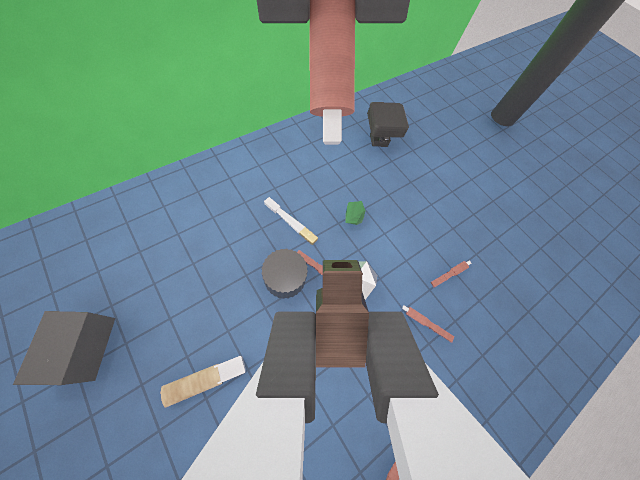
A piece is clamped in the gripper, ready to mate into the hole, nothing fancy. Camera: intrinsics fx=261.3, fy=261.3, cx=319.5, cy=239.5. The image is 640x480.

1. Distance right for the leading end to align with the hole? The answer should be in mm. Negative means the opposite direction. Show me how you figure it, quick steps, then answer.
Leading end at [331, 142], hole at [341, 265]
Gap along the axis ≈ 24.9 mm
Pushed straight in, it lands at [330, 249]
Its miss has a component of 11.4 px left
Scale that way ≈ 4.33 px/mm
Offset = 11.4 / 4.33 = 2.6 mm
Final answer: 2.6

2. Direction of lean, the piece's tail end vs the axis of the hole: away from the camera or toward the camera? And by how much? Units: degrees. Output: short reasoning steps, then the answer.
If it were straight, the piece would be seen about 92° from end-on
It's seen about 105° from end-on
Its tail end leans 105 - 92 = 13° away from the camera, so its leading end points toward the camera
Final answer: Away, 13 deg

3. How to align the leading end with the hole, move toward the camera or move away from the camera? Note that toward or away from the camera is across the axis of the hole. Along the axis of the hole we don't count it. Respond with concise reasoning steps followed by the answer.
Leading end at [331, 142], hole at [341, 265]
Gap along the axis ≈ 24.9 mm
Pushed straight in, it lands at [330, 249]
Its miss has a component of 14.7 px away from the camera
Scale that way ≈ 1.61 px/mm
Offset = 14.7 / 1.61 = 9.1 mm
Final answer: Toward
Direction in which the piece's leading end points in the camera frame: [0.00, 1.00, 0.09]
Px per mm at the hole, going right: 4.7
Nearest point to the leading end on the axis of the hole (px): [345, 140]
